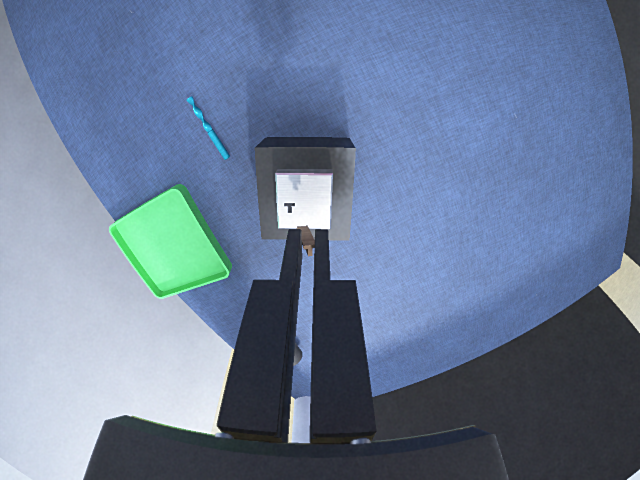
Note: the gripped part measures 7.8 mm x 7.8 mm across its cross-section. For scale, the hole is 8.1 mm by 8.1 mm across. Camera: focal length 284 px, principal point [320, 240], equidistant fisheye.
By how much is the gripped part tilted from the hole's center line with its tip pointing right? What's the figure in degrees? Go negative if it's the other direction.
-13

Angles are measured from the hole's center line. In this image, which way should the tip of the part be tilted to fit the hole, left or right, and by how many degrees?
Right, 13 degrees

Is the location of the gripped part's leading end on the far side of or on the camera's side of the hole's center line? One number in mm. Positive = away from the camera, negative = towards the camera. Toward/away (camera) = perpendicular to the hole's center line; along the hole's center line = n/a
6.3

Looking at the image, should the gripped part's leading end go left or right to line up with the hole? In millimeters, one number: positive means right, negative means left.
-11.7

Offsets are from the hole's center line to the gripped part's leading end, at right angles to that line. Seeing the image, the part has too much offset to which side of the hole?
The right

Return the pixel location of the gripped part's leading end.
[302, 230]

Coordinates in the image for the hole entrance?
[289, 207]

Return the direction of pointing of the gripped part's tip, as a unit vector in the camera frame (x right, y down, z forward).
[-0.23, -0.48, 0.85]

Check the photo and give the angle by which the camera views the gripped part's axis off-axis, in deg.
29°

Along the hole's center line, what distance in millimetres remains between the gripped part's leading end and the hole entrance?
19.7 mm

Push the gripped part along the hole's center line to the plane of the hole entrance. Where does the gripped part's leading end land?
[303, 218]
